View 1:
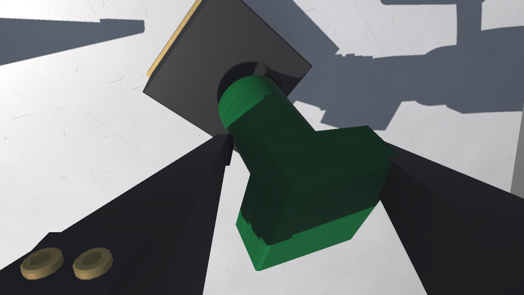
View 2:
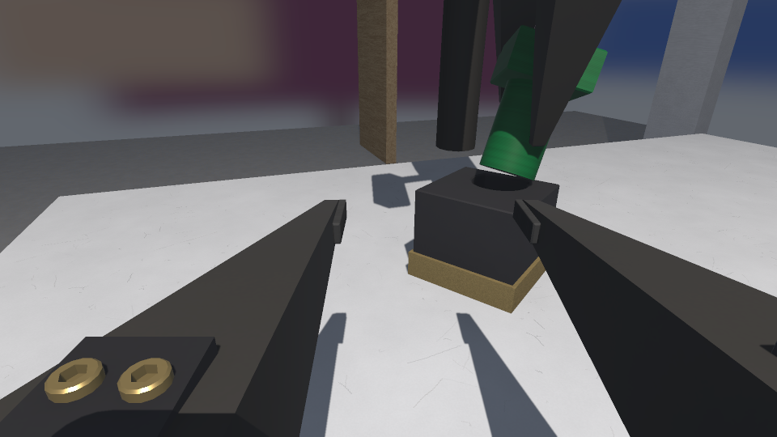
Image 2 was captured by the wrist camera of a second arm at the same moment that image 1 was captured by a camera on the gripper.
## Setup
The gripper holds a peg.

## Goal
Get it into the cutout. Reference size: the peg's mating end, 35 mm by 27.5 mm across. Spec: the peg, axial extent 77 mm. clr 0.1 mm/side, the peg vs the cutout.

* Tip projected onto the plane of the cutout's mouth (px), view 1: (247, 100)
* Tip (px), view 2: (506, 172)
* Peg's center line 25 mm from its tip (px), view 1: (269, 133)
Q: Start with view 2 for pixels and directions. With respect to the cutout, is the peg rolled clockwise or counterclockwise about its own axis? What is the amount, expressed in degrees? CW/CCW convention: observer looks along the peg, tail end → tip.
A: Counterclockwise, 32.1 degrees
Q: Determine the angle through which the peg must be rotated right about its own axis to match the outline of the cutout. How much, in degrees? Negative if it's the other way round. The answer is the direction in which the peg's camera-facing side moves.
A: -32.1
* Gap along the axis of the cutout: 0.65 cm
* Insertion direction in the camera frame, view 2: [0.00, 0.92, 0.39]
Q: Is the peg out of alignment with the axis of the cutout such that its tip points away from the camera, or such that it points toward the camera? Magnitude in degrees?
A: Toward, 18.0 degrees
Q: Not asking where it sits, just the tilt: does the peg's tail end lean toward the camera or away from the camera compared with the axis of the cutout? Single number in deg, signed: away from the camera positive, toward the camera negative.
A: 18.0
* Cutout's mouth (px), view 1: (251, 95)
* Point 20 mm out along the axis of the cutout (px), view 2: (503, 150)
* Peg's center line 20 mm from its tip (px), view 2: (517, 141)
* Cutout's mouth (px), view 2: (499, 181)
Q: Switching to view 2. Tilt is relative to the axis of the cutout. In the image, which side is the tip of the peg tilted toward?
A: Left
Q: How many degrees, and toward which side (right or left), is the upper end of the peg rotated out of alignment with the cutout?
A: 12.2° to the right
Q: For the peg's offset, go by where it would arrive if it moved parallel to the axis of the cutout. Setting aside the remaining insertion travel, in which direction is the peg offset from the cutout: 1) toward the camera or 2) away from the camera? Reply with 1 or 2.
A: 1
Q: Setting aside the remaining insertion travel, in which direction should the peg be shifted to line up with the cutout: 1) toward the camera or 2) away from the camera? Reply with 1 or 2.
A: 2
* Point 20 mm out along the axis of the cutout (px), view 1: (258, 106)
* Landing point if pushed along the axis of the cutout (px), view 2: (505, 182)
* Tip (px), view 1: (249, 104)
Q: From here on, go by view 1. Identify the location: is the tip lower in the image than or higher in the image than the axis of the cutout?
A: Lower
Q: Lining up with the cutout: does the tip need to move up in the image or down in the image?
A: Up
